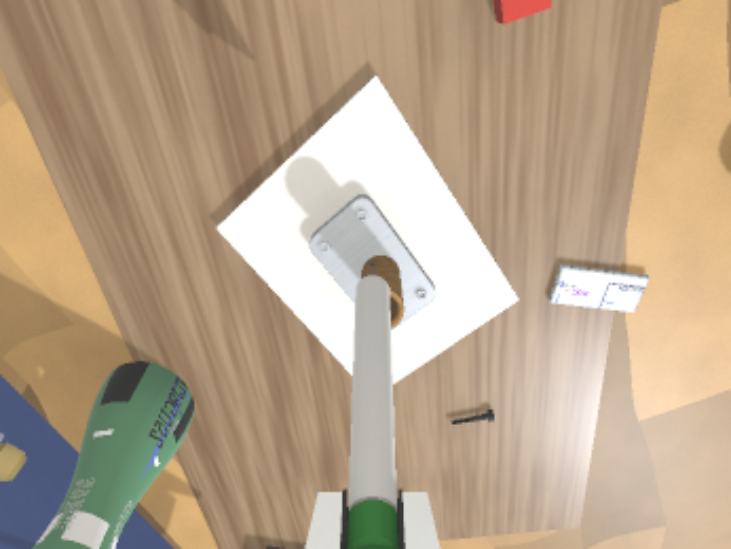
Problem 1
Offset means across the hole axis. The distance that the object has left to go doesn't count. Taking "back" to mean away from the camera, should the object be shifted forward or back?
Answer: back
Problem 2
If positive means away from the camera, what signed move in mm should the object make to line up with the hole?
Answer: +21.0 mm
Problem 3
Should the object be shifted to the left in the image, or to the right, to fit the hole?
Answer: It should be shifted to the right.
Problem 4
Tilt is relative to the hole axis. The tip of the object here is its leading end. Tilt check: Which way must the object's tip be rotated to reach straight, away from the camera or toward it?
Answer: The tip must be rotated 9° away from the camera.
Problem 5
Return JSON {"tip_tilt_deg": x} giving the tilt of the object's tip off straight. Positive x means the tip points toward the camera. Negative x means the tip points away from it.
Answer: {"tip_tilt_deg": 9}
